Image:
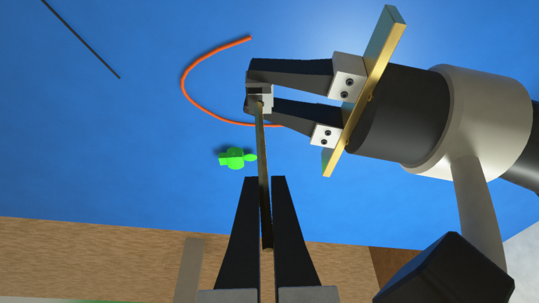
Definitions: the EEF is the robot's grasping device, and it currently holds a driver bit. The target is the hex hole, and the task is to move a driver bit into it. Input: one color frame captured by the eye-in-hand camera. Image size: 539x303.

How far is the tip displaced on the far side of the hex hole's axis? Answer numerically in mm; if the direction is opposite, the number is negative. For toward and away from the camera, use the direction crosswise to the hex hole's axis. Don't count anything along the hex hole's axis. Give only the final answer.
-2
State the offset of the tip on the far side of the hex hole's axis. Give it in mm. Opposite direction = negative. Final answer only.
-2
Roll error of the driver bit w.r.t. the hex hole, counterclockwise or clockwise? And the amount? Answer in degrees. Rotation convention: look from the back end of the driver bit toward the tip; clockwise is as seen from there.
Can't tell exactly from this view: somewhere between 8 degrees clockwise and 25 degrees counterclockwise. A closer look or another angle would help.
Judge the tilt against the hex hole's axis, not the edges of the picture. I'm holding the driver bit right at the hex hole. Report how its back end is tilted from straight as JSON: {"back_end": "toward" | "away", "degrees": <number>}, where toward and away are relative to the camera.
{"back_end": "away", "degrees": 3}
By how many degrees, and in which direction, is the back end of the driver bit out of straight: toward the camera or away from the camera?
3°, away from the camera
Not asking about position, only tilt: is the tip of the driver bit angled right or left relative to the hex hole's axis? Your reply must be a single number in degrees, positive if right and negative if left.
-2
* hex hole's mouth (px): (259, 104)
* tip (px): (258, 104)
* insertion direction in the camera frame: [-0.03, -0.72, 0.69]
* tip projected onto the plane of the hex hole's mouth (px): (258, 101)
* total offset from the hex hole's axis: 2 mm
